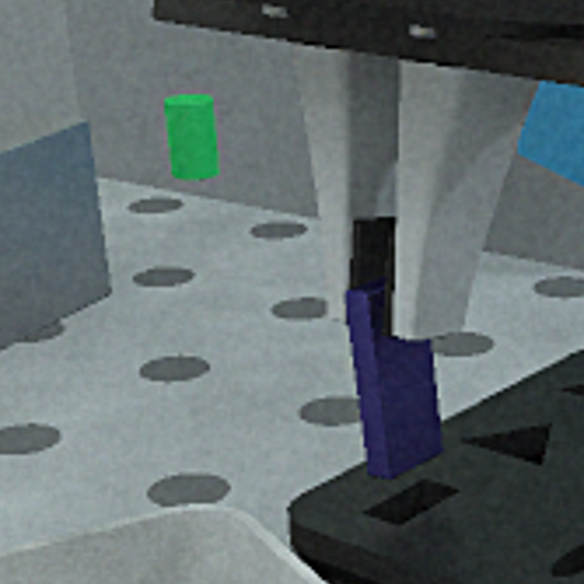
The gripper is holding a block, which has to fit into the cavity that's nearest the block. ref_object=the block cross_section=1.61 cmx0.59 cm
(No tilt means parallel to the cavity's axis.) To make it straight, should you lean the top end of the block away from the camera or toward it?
toward
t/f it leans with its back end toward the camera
false
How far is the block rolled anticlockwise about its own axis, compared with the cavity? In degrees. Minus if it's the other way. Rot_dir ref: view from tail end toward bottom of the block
-1
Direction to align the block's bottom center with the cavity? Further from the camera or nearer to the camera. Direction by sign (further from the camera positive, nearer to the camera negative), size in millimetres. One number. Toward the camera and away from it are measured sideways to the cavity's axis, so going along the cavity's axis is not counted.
0.9
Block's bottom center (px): [406, 465]
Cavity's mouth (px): [412, 501]
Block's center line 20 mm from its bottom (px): [394, 366]
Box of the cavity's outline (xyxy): [361, 478, 461, 526]
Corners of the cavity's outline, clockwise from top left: [361, 513], [424, 478], [461, 490], [398, 526]
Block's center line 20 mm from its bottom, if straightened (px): [402, 368]
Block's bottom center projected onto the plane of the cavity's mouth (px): [408, 503]
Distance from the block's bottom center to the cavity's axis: 1.2 mm
